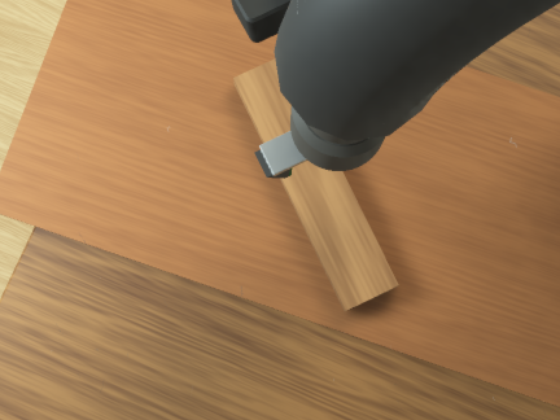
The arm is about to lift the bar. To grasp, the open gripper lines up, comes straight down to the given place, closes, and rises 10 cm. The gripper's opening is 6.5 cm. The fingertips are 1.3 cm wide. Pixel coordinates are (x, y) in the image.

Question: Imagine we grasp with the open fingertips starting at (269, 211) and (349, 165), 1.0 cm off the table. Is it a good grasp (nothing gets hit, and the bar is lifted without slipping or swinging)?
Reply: Yes
